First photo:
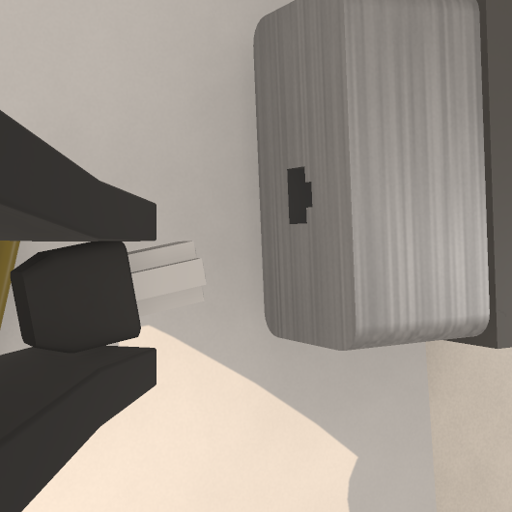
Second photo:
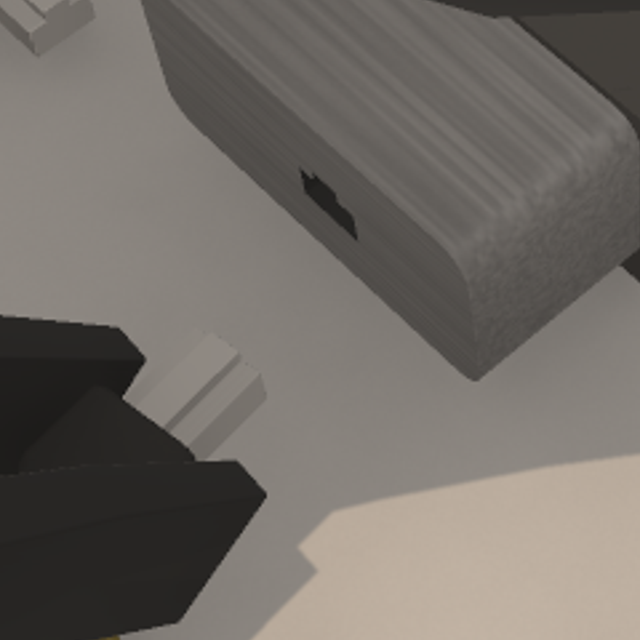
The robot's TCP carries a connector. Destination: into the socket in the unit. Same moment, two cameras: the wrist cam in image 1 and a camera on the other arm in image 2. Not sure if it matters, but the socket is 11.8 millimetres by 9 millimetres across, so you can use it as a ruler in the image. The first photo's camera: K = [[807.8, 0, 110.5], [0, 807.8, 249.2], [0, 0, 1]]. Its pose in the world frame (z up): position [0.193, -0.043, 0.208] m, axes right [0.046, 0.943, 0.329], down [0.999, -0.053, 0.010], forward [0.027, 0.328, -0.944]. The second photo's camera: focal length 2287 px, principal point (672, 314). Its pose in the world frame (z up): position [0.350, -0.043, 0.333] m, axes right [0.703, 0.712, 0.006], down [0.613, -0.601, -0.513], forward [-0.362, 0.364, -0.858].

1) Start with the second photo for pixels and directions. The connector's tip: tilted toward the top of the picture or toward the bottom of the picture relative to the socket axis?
Up
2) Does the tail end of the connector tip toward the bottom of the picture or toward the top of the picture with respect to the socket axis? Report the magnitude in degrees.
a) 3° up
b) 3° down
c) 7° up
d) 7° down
d
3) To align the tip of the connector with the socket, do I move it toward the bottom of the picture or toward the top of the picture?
Up
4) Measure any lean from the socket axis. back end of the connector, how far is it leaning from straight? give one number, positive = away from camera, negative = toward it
-5°
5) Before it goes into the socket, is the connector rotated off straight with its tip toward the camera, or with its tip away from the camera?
It's rotated with its tip away from the camera.
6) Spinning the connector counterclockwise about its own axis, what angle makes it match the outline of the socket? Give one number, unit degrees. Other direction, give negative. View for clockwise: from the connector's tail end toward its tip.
-1
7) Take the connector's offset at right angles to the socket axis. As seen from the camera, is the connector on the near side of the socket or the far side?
near
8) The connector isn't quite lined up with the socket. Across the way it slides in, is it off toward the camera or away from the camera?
toward
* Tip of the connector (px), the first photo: (192, 270)
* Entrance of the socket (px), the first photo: (296, 195)
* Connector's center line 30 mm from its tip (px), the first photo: (44, 303)
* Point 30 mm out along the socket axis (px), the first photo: (165, 200)
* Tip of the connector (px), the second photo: (232, 361)
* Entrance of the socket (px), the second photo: (328, 204)
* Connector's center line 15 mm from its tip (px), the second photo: (154, 439)
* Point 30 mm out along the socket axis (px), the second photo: (162, 331)
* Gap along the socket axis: 28 mm
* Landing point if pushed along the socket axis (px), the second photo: (388, 240)
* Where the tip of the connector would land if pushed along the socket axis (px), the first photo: (315, 262)
